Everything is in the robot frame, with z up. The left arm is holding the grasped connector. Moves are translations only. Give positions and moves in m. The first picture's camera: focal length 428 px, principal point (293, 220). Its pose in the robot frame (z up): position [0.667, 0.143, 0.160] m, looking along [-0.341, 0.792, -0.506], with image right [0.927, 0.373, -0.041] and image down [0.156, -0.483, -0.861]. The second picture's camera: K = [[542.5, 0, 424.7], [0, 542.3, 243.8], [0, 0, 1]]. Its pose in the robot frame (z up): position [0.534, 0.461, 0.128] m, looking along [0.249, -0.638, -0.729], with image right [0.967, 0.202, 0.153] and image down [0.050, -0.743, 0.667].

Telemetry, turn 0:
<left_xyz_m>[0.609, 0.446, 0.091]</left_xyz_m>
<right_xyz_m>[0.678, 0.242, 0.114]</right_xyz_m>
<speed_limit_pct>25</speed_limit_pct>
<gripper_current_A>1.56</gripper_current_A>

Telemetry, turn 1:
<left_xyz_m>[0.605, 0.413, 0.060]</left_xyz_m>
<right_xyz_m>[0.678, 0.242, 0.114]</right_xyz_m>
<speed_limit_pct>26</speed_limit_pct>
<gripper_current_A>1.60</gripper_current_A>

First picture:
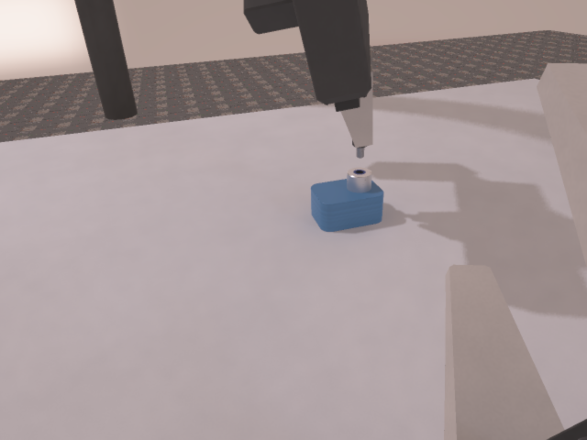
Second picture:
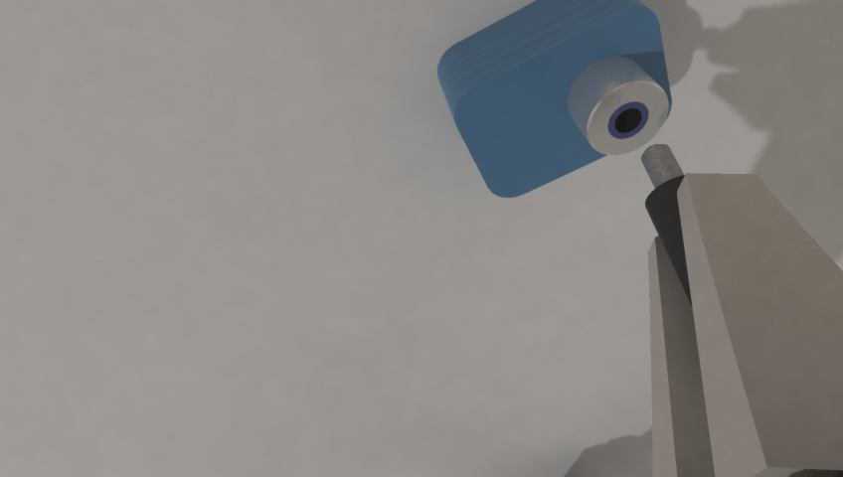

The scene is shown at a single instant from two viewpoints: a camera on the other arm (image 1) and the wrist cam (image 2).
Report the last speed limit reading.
26%
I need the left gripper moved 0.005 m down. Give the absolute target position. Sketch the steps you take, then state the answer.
Now at [0.605, 0.413, 0.060]
Move by [0.000, 0.000, -0.005]
x: 0.605 + 0.000 = 0.605
y: 0.413 + 0.000 = 0.413
z: 0.060 - 0.005 = 0.055
=> [0.605, 0.413, 0.055]
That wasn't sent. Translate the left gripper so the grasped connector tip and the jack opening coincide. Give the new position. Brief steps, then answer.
Now at [0.605, 0.413, 0.060]
Move by [0.000, 0.000, -0.012]
x: 0.605 + 0.000 = 0.605
y: 0.413 + 0.000 = 0.413
z: 0.060 - 0.012 = 0.048
=> [0.605, 0.413, 0.048]
